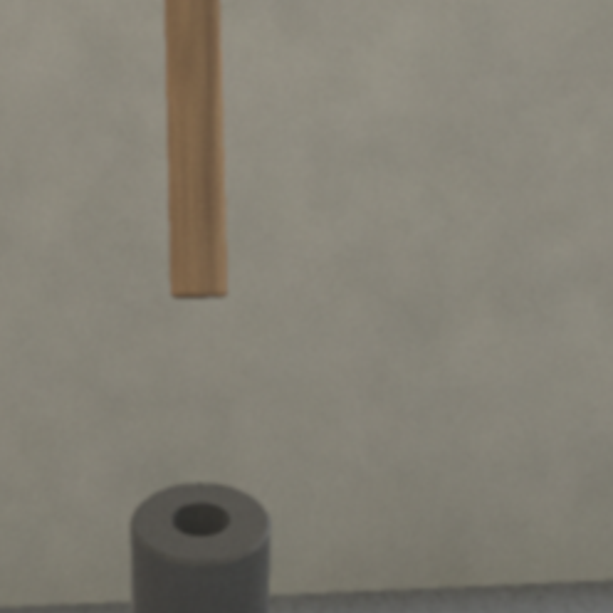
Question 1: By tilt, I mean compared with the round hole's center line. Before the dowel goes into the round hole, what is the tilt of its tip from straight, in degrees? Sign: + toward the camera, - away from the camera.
+27.2°
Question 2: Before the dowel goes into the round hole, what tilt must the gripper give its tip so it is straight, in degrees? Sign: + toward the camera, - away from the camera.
-27.2°
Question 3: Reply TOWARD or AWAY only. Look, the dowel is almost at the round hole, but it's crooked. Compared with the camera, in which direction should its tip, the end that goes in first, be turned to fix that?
AWAY
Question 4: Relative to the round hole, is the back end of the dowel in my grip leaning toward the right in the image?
No
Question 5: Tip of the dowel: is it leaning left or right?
Right.
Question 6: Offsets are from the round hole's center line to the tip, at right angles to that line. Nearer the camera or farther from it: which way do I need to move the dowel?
Nearer the camera.
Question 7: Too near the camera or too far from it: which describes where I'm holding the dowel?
Too far from it.
